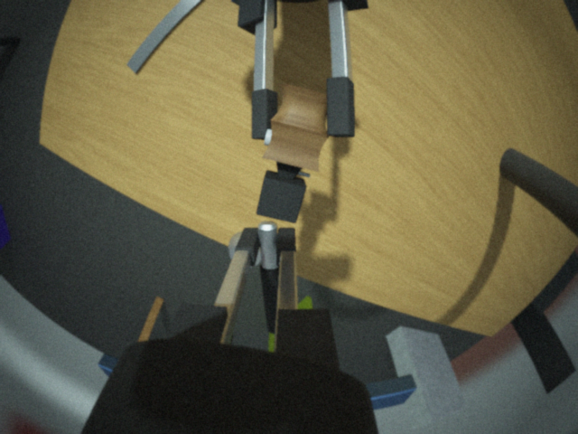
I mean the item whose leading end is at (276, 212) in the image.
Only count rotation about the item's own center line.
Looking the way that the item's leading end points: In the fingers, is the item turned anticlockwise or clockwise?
Anticlockwise
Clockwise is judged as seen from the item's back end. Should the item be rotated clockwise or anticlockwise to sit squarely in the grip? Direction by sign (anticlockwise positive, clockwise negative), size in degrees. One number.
-33
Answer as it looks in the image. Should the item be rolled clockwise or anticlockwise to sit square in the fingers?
Clockwise
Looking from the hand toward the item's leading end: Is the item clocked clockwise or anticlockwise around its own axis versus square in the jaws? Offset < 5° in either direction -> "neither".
Anticlockwise
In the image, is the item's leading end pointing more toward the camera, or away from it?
Away
